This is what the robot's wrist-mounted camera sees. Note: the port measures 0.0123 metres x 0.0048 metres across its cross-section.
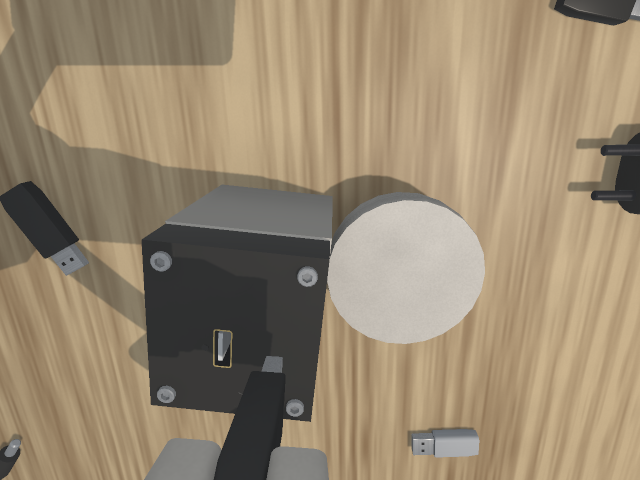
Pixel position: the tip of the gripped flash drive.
(273, 376)
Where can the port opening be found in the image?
(222, 348)
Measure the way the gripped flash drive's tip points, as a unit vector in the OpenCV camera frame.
[0.01, -0.16, 0.99]
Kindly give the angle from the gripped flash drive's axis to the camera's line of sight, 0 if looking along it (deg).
30.1°
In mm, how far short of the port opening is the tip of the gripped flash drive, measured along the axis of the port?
10.6 mm
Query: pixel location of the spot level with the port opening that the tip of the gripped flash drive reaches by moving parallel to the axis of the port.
(278, 353)
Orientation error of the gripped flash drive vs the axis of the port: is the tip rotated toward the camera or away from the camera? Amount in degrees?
Away, 9.1°
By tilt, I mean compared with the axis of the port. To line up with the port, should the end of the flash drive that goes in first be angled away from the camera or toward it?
toward
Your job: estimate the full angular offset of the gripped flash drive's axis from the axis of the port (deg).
9.3°
